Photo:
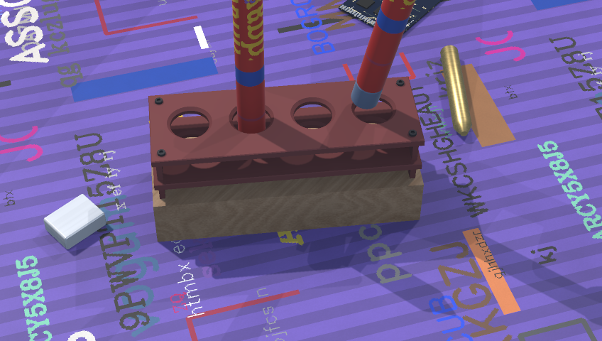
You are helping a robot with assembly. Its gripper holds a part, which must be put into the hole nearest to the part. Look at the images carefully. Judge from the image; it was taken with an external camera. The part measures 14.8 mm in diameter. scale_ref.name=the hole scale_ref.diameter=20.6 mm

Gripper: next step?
Tilt the part's back end 10° left and 7° to the far side, pivoting on its leading end. Move the part 5.3 mm right. Then push it straight in.
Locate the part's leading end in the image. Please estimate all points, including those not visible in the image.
[364, 99]
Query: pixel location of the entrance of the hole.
[373, 108]
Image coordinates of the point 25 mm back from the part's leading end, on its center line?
[374, 69]
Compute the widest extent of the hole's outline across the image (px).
39
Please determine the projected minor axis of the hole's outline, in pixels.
27
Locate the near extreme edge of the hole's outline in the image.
[373, 121]
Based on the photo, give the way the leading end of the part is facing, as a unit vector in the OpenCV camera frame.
[-0.17, 0.56, 0.81]
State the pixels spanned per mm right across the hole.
1.9
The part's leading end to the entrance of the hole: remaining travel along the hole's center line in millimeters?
4.4 mm
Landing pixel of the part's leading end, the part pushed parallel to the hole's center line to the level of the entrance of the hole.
[363, 105]
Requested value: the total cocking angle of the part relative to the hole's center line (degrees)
12
